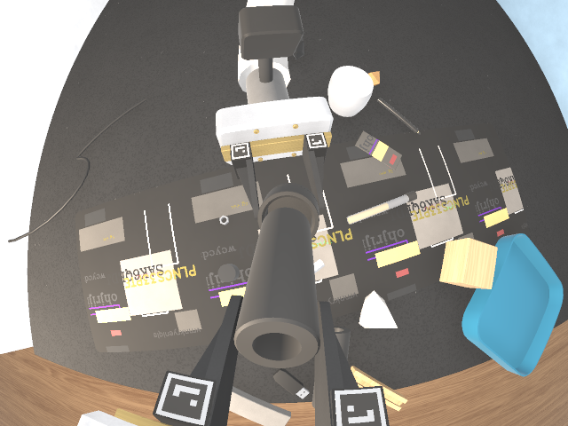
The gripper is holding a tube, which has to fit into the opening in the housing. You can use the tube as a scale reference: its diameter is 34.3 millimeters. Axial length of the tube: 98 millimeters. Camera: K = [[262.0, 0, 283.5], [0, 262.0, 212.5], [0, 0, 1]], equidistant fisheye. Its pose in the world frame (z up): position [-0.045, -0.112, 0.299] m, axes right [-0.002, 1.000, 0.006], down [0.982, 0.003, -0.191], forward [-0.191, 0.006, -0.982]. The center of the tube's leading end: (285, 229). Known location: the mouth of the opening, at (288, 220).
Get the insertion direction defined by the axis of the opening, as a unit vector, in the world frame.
[-0.54, 0.11, -0.83]

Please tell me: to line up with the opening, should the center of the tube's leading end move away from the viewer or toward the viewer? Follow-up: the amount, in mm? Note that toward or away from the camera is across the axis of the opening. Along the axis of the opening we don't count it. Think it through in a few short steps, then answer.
Tip at (285, 229), opening at (288, 220)
Gap along the axis ≈ 17.0 mm
Pushed straight in, it lands at (288, 220)
Its miss has a component of 0.7 px toward the viewer
Scale that way ≈ 1.21 px/mm
Offset = 0.7 / 1.21 = 0.6 mm
=> away, 0.6 mm

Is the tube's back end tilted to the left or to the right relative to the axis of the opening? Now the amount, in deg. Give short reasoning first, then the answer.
Tip at (285, 229)
50 mm back along its center line: (282, 274)
If it were straight, that would be at (276, 270)
The difference has a component of 7.1 px to the right
At about 1.89 px/mm, that's 7.1 / 1.89 = 3.8 mm
Its back end leans asin(3.8 / 50) = 4° that way, so its tip points to the left
=> right, 4 deg

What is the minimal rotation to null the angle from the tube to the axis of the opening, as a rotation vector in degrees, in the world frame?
[3, -3, -2]

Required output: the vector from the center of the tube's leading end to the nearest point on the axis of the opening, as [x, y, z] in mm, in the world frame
[0.5, 0.0, -0.3]
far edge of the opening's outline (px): (283, 241)
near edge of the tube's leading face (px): (291, 207)
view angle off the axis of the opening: 24 deg
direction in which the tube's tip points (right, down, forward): [0.04, -0.42, 0.91]
